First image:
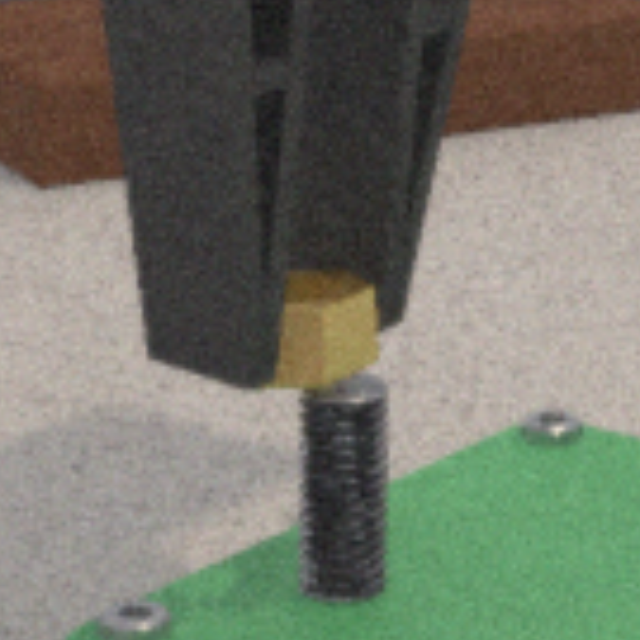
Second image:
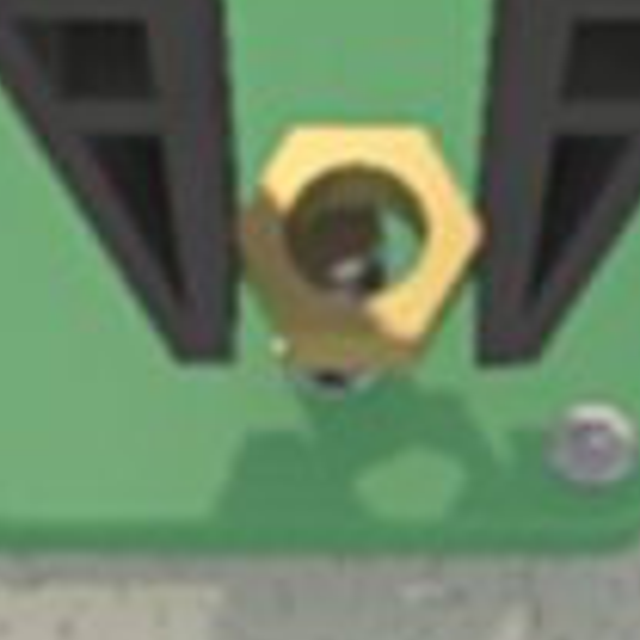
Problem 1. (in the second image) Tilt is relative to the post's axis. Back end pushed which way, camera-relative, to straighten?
Away from the camera.
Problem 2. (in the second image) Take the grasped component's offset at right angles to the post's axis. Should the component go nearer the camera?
No
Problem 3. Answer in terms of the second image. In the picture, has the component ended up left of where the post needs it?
No
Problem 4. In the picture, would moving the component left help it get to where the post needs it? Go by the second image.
Yes
